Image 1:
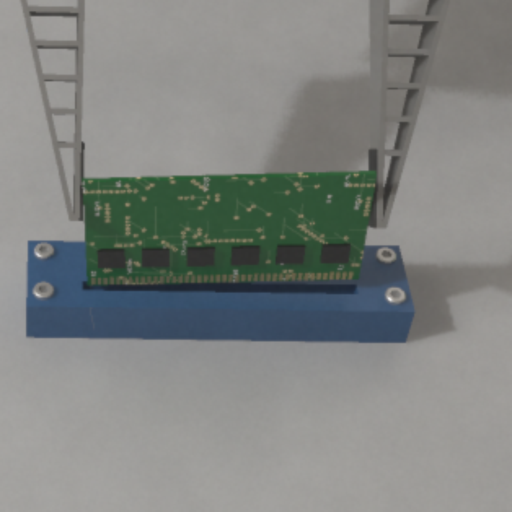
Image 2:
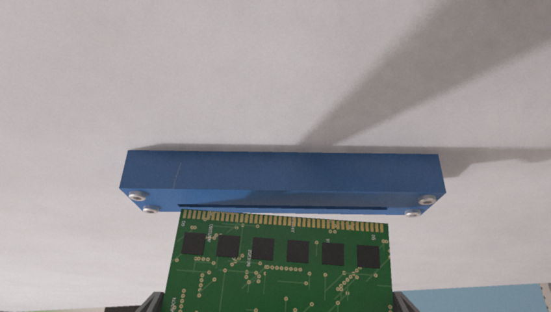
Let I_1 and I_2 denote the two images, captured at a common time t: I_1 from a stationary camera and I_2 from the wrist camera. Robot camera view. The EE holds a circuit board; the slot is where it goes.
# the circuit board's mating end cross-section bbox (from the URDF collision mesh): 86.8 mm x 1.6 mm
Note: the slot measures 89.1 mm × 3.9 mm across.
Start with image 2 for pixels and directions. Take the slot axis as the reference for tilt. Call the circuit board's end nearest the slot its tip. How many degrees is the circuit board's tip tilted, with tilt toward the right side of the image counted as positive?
3.4°

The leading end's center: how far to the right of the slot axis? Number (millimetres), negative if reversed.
0.4

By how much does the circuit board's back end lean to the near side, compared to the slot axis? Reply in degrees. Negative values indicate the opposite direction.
-1.5
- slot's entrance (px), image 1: (219, 287)
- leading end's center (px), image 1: (222, 280)
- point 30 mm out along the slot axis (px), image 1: (228, 225)
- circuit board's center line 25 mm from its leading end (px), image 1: (225, 230)
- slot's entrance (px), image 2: (282, 207)
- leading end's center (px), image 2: (283, 216)
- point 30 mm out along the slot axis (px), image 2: (282, 281)
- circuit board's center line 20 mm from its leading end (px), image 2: (280, 265)
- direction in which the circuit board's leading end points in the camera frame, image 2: [0.07, -0.90, 0.44]
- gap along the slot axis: 4.0 mm
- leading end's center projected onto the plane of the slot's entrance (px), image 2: (283, 207)
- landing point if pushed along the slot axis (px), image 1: (220, 288)

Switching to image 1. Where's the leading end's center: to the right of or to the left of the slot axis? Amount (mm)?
right, 0.5 mm

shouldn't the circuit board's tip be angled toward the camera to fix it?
yes

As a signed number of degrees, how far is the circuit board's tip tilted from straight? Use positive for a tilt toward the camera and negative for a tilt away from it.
-2.1°
